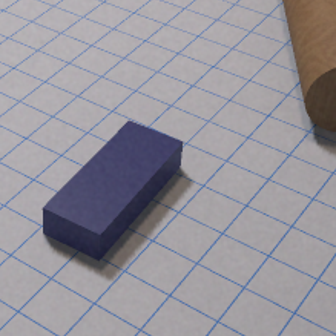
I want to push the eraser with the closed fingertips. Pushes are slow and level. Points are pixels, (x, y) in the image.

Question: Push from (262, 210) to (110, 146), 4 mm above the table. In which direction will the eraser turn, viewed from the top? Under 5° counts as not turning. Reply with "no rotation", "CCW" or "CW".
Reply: CCW
